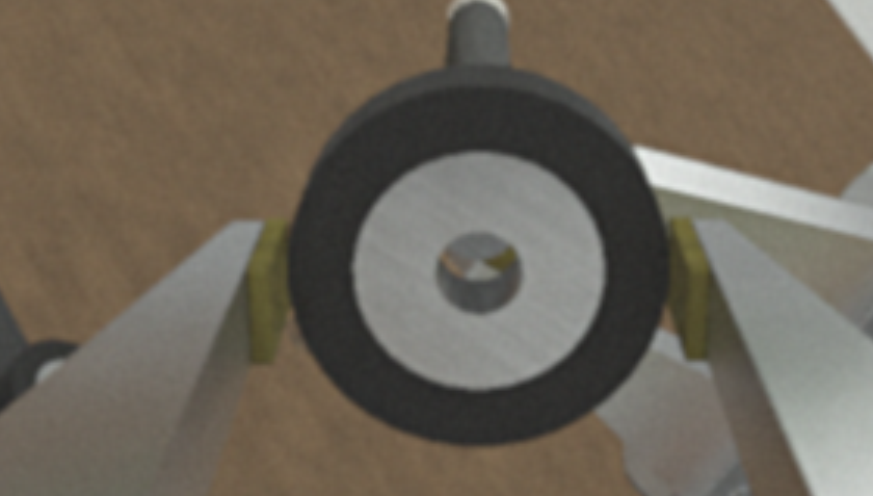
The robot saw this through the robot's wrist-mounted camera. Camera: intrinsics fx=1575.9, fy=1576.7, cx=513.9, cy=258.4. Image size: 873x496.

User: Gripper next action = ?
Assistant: It's lined up and straight, so slide it straight on.
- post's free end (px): [478, 223]
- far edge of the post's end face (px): [478, 259]
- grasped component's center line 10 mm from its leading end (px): [479, 268]
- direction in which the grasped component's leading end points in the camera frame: [-0.03, -0.33, 0.94]
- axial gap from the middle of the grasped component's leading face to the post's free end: 7.1 mm
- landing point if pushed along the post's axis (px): [478, 222]
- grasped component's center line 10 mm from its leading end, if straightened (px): [478, 268]
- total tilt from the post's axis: 0 degrees
